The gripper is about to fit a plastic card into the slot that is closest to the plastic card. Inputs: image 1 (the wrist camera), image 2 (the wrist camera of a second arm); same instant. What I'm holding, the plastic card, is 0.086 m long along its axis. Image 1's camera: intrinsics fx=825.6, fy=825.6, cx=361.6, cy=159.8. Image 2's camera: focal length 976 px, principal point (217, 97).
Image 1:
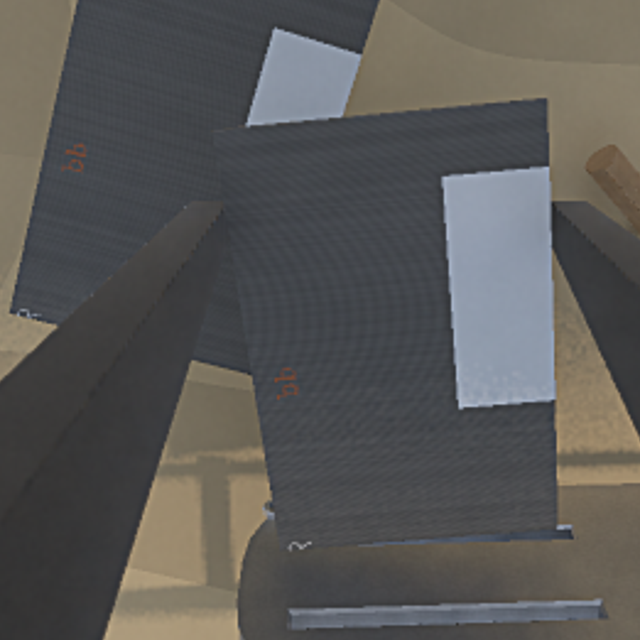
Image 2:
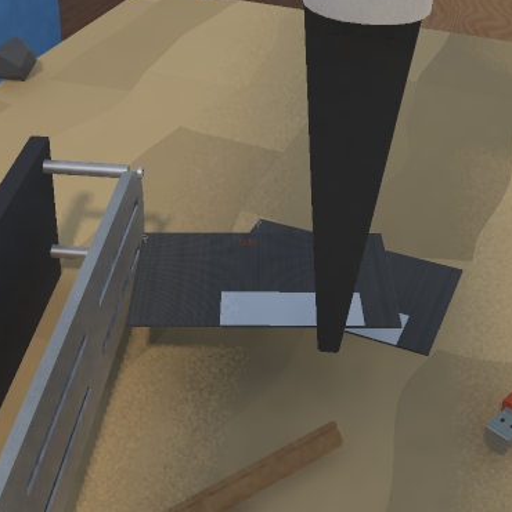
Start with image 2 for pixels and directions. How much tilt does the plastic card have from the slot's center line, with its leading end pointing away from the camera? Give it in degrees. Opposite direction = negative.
-3.9

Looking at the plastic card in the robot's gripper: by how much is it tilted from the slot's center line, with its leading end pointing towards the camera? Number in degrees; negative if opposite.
3.9

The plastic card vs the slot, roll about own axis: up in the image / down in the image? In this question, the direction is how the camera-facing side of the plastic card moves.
up

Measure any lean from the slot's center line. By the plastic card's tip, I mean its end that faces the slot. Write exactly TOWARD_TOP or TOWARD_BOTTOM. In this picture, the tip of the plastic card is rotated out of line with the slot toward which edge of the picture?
TOWARD_BOTTOM

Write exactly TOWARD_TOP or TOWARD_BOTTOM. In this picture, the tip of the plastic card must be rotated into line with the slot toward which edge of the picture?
TOWARD_TOP
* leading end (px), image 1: (418, 539)
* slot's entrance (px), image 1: (434, 535)
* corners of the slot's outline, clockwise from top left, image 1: (295, 534), (570, 526), (574, 537), (294, 545)
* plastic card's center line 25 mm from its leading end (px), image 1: (408, 431)
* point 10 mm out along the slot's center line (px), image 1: (436, 494)
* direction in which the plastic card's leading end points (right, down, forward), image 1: [0.10, 0.94, 0.32]
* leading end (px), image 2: (135, 276)
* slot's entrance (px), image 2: (122, 293)
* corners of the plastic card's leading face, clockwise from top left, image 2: (142, 234), (142, 236), (126, 324), (126, 321)
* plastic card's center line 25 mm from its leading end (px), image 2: (209, 276)
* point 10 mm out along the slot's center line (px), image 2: (151, 296)
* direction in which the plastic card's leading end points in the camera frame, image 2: [-1.00, 0.00, 0.04]
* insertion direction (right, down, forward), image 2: [-0.99, -0.05, 0.12]
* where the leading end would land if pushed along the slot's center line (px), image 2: (124, 275)
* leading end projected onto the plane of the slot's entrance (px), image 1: (418, 554)
